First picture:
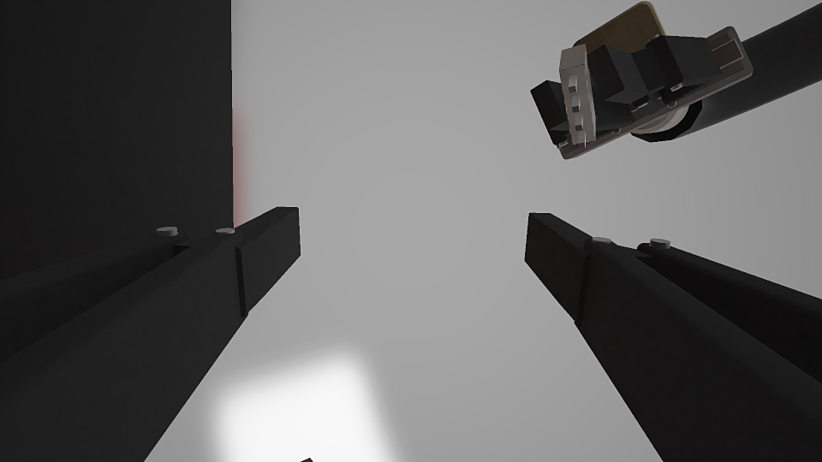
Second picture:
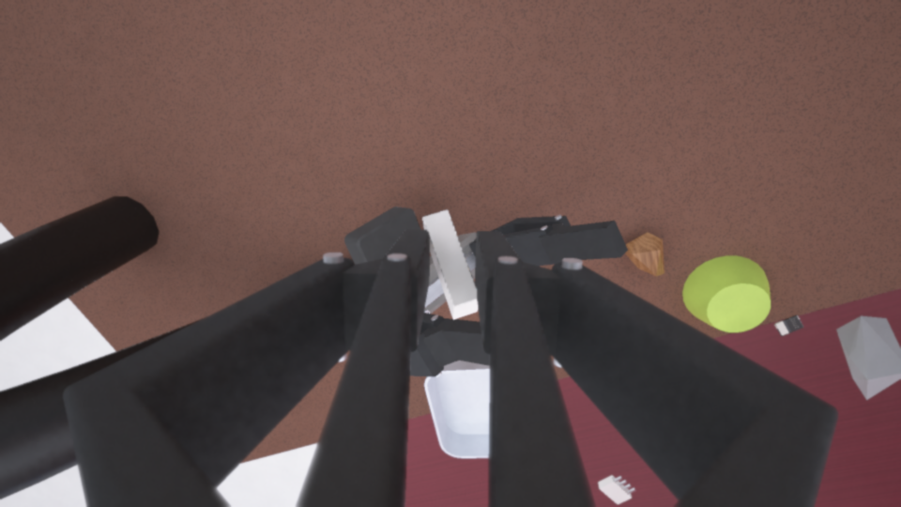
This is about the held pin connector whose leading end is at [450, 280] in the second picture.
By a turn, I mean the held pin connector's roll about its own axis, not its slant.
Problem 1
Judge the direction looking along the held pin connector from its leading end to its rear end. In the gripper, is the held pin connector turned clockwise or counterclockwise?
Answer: clockwise

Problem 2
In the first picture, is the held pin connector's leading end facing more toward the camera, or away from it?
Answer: toward

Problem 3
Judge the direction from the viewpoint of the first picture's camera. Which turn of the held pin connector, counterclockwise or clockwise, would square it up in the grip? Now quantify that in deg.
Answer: counterclockwise, 20°
